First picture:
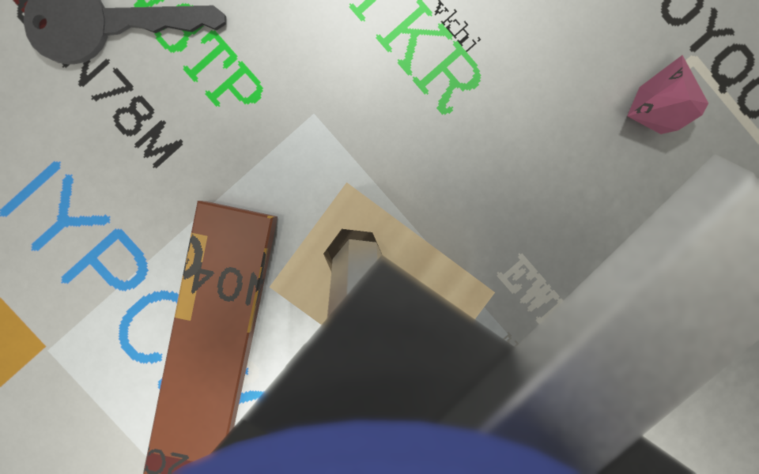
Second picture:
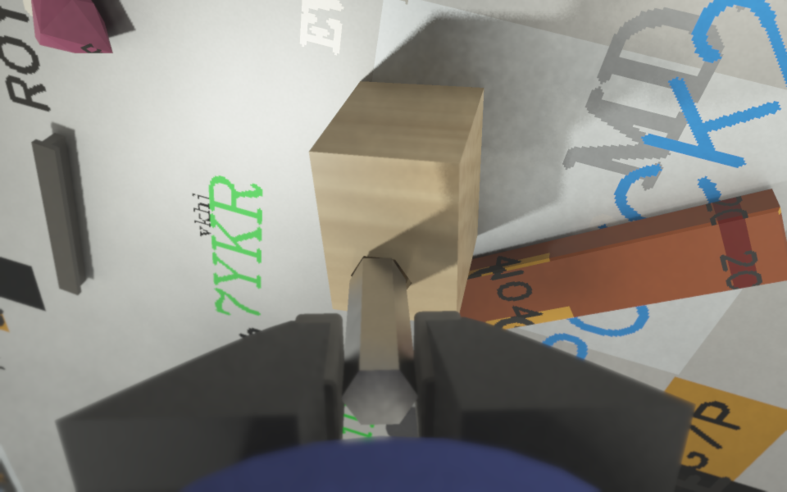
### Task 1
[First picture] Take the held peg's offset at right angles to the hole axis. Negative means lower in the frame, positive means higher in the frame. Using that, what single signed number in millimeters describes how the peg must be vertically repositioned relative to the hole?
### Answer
+1 mm
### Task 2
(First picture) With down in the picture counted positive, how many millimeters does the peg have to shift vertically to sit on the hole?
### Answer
-1 mm
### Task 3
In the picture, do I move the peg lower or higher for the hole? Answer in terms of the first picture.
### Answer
Move it higher in the picture.
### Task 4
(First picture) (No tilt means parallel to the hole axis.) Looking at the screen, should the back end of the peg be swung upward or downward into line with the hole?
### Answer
upward
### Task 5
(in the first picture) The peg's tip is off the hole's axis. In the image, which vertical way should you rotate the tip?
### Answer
Down
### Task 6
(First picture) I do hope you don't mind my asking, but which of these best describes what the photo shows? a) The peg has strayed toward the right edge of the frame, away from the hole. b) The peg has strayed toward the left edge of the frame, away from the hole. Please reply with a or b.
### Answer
a
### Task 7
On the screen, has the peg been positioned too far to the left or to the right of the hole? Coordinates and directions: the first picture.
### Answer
It has been positioned too far to the right.
